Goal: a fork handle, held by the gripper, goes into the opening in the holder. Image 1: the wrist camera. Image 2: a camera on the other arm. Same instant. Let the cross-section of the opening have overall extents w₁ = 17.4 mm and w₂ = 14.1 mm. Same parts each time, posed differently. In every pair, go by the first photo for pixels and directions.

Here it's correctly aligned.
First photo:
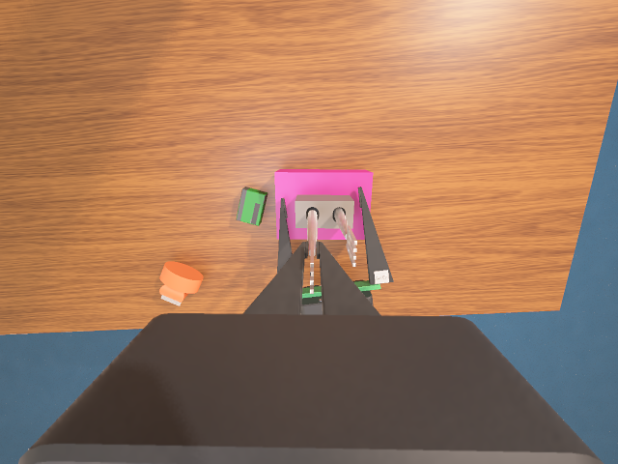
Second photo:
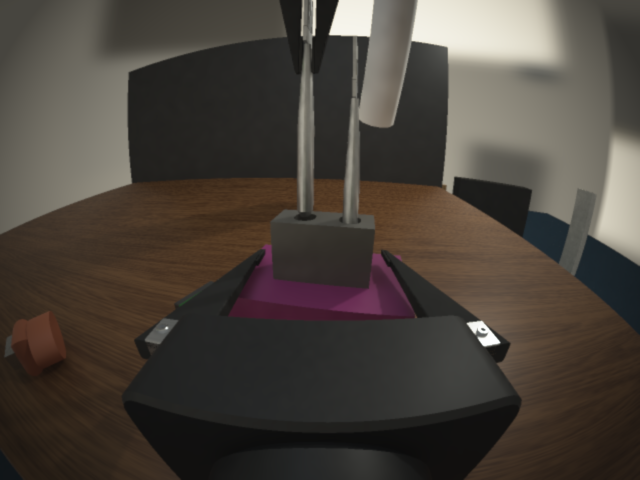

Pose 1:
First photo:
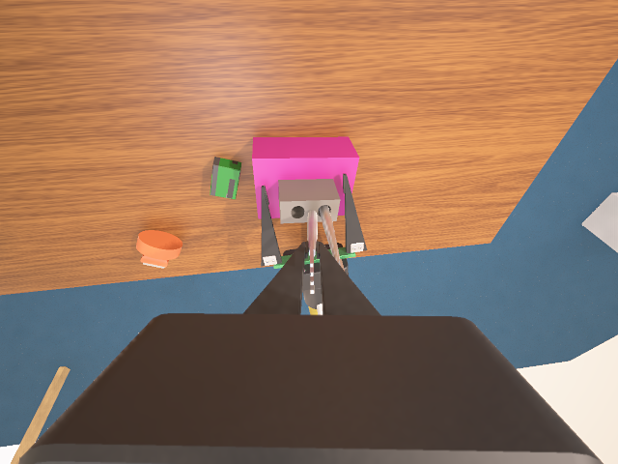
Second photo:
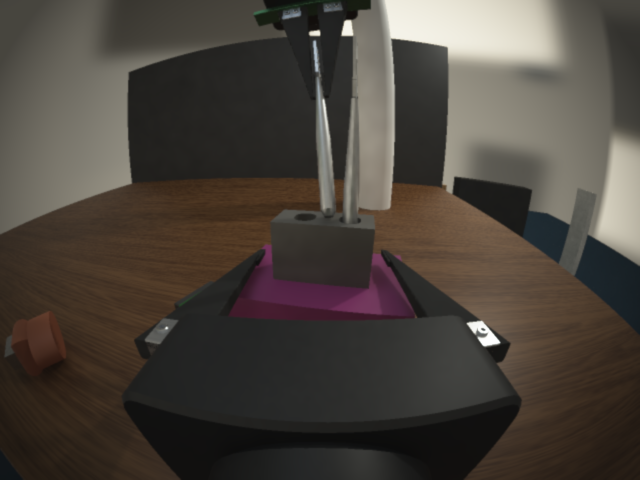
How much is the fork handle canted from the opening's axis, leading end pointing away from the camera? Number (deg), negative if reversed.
+28
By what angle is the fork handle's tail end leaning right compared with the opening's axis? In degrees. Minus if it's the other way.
-4
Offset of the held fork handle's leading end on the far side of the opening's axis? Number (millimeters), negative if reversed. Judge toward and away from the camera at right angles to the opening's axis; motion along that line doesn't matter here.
+5.7
